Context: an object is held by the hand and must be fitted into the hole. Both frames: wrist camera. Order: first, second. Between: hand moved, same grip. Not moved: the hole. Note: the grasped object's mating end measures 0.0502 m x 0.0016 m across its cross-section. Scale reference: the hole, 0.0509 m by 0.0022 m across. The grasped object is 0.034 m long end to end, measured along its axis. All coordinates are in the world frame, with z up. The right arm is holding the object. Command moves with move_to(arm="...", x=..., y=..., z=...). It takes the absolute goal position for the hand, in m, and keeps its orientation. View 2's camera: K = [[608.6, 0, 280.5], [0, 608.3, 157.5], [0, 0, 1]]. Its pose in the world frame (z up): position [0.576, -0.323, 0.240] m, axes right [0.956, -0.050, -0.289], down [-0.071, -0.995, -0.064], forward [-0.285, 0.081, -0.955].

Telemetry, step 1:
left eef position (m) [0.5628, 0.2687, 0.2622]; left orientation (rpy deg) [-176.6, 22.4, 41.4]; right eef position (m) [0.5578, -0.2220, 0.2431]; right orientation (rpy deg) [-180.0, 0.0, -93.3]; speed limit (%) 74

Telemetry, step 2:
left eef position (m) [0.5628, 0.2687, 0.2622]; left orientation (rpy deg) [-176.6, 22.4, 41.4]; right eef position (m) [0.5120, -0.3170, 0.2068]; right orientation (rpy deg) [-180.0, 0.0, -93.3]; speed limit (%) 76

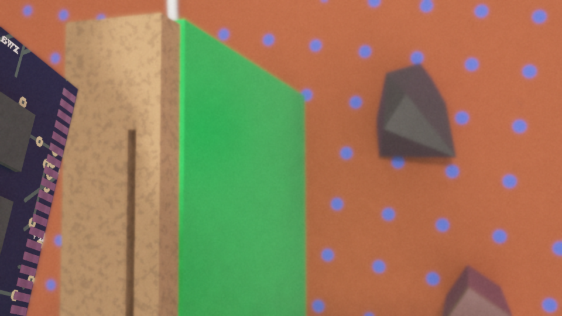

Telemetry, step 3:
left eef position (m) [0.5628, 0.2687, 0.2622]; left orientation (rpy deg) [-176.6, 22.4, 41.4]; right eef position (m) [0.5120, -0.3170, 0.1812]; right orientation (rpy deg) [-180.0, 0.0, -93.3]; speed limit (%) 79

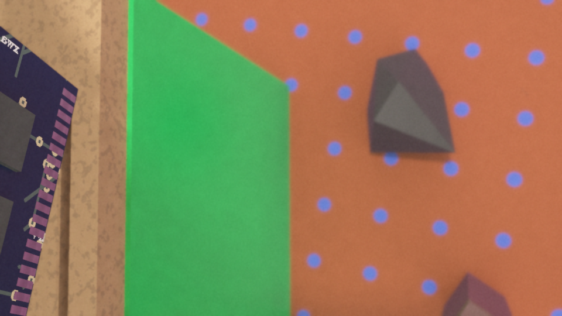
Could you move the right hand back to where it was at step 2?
move_to(arm="right", x=0.5120, y=-0.3170, z=0.2068)
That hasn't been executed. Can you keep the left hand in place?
move_to(arm="left", x=0.5628, y=0.2687, z=0.2622)
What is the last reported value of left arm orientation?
[-176.6, 22.4, 41.4]
